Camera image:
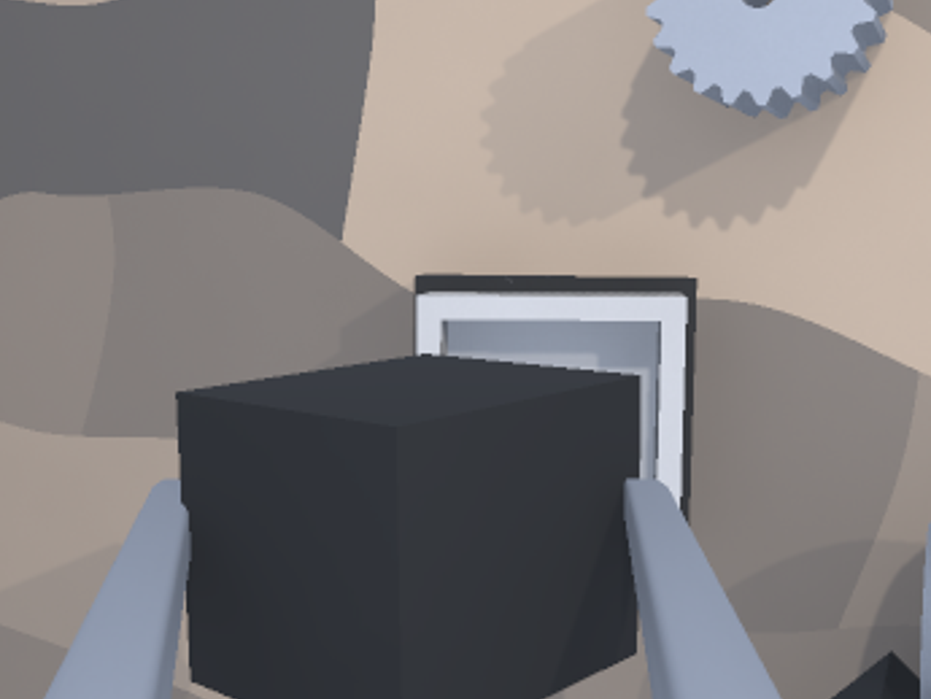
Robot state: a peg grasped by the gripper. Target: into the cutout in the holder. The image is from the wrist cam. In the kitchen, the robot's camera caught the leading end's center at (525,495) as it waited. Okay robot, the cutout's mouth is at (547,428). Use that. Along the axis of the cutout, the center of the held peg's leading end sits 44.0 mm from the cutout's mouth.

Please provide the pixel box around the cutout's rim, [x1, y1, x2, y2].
[439, 319, 661, 538]
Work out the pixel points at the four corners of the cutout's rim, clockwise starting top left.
(440,319), (661,321), (655,538), (439,531)
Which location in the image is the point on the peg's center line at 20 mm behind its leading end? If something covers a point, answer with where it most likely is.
(422,526)
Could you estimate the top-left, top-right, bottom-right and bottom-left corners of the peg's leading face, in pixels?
(425,353), (641,375), (637,653), (429,595)
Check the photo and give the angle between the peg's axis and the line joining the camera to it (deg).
40
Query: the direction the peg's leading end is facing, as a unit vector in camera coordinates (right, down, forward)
[0.69, -0.14, 0.71]
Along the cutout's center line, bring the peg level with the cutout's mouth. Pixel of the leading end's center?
(539,442)
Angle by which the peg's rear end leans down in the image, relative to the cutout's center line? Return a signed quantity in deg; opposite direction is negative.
2
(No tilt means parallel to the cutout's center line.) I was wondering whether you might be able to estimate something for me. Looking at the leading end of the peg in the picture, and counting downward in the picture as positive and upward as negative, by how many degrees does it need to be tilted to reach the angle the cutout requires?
+2°
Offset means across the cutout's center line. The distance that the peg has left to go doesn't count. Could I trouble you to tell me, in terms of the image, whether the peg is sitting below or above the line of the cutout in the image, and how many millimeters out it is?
Below, 2 mm
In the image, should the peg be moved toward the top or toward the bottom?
Top
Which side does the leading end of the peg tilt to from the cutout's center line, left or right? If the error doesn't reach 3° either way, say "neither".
right
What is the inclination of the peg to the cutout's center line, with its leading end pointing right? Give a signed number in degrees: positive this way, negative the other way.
35
